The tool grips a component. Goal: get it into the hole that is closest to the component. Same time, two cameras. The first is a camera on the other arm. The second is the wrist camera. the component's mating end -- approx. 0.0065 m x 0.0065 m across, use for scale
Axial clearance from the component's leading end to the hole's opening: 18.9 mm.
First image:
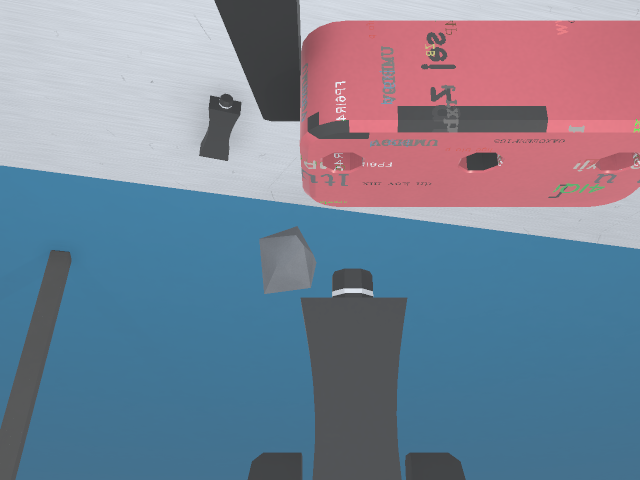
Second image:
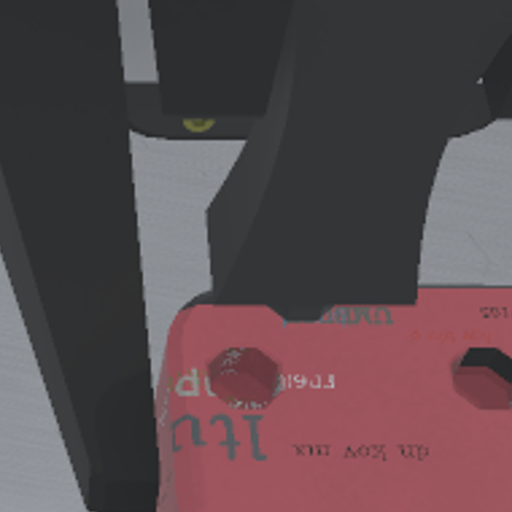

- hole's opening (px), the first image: [342, 162]
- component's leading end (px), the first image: [351, 273]
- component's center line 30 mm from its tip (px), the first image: [355, 469]
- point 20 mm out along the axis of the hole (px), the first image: [344, 274]
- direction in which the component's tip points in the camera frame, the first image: [0.00, -0.93, 0.36]
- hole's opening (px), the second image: [244, 375]
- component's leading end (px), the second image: [297, 293]
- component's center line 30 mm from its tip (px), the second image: [375, 53]
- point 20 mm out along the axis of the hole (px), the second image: [280, 256]
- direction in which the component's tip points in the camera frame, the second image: [0.01, 0.50, 0.87]
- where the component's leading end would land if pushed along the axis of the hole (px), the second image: [262, 402]
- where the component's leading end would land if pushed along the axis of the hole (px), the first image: [350, 170]
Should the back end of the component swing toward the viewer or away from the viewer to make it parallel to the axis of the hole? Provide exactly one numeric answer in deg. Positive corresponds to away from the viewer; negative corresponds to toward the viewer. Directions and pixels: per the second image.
0
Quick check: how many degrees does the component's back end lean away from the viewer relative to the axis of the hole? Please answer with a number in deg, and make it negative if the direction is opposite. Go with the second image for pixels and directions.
0
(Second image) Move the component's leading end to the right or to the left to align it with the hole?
left
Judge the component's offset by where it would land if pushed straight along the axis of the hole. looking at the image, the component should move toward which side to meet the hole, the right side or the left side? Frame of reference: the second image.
the left side
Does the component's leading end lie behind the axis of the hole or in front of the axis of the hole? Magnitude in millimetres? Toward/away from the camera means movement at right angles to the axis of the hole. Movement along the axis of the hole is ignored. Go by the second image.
in front, 2.4 mm
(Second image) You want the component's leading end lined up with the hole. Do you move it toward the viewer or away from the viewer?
away
